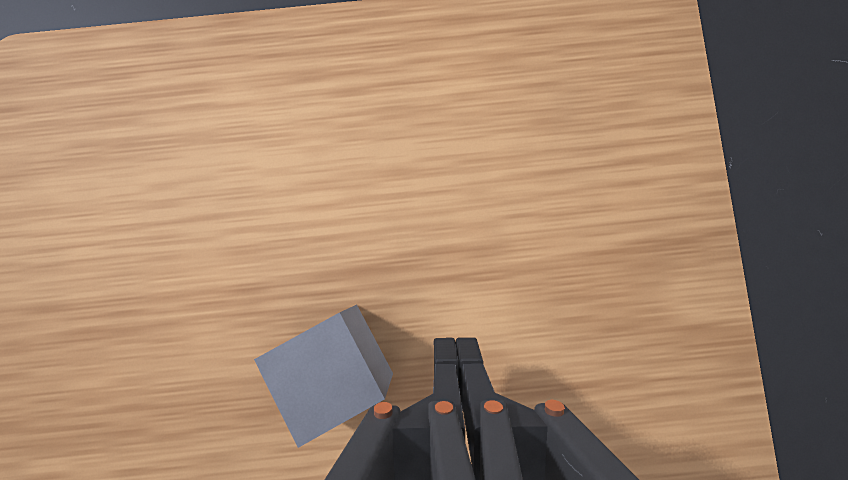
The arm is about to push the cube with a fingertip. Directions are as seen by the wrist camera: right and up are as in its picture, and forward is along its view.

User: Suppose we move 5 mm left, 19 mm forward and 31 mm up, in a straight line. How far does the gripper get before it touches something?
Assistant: All the way

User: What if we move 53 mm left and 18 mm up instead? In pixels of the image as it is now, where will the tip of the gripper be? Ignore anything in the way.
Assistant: (305, 310)

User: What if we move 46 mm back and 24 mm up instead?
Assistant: (470, 319)

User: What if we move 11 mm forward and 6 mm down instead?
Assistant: (453, 368)

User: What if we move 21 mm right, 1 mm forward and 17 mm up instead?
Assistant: (513, 314)
